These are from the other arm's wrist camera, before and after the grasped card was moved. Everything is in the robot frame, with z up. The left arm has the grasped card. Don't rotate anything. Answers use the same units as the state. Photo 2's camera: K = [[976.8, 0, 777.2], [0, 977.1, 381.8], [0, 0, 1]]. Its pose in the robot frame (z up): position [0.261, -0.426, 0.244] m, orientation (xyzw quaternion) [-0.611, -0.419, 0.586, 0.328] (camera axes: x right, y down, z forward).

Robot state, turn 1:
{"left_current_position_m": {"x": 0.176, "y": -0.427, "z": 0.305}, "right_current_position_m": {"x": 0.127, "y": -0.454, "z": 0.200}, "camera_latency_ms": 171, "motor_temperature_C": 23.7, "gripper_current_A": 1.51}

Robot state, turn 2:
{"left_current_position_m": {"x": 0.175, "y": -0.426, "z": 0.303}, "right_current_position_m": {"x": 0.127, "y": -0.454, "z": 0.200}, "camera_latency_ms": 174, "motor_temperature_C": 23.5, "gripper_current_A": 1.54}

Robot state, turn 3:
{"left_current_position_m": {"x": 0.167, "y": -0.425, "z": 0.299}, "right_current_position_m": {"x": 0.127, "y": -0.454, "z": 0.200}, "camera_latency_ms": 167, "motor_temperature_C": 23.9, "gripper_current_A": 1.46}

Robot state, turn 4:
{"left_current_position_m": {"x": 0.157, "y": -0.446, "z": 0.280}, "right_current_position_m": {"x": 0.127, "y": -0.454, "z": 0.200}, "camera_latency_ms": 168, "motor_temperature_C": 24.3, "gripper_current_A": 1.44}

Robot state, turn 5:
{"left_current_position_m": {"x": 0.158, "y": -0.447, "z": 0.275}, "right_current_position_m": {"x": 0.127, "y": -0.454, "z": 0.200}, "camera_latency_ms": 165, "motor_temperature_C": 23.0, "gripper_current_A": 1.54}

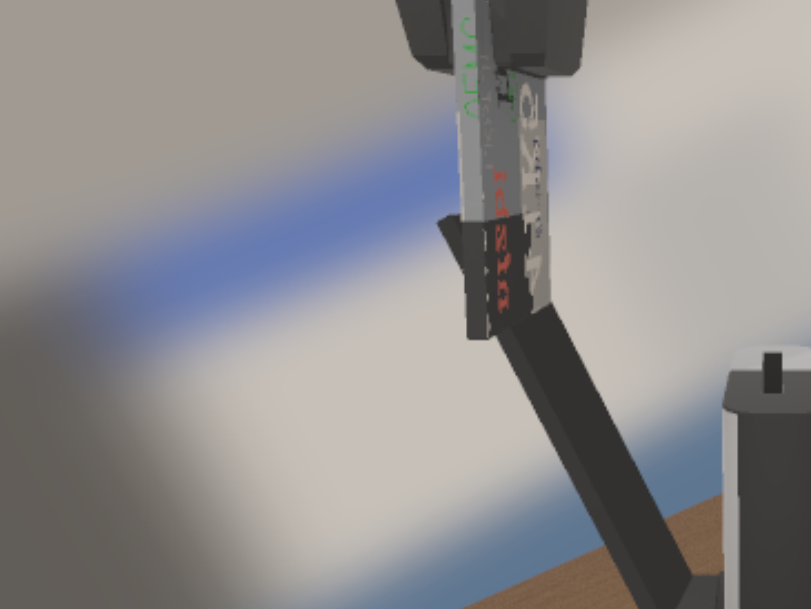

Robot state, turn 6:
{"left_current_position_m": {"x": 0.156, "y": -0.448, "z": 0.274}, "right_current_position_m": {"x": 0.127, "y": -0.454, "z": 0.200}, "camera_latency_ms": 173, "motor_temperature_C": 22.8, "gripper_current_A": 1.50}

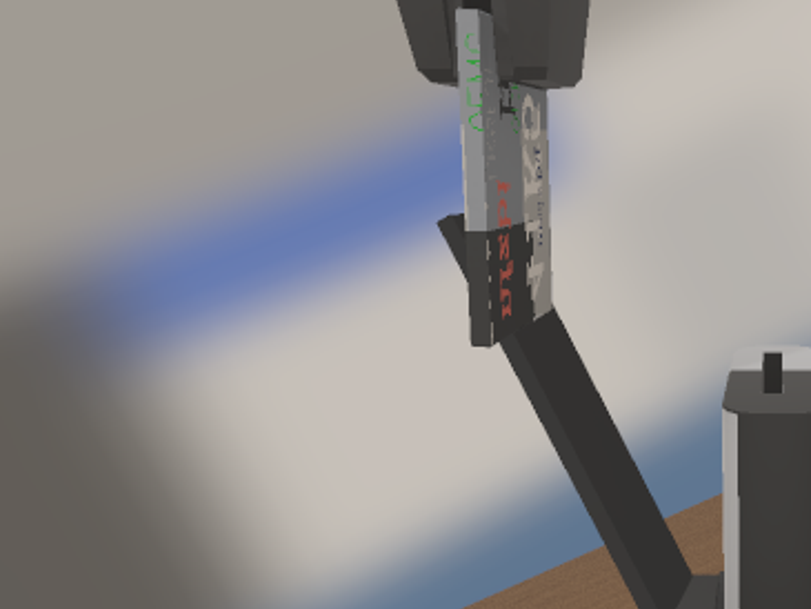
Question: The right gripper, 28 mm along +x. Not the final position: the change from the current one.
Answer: {"x": 0.028, "y": 0.000, "z": 0.000}
